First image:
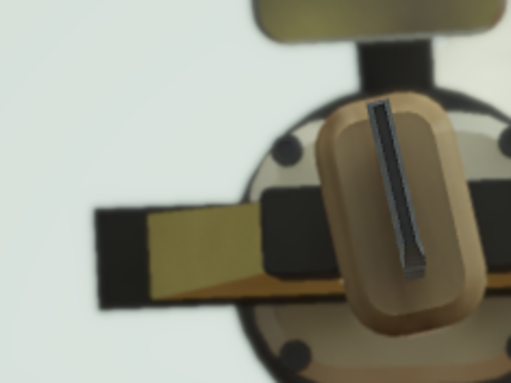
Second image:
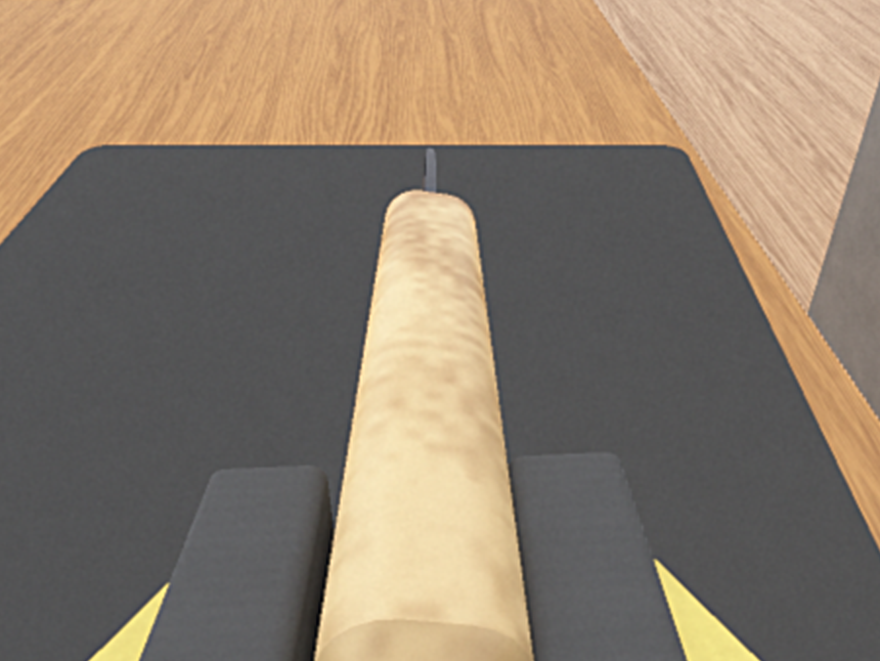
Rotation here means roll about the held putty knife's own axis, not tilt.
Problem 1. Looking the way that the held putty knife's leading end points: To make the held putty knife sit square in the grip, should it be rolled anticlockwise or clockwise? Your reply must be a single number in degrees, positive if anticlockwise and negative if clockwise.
11
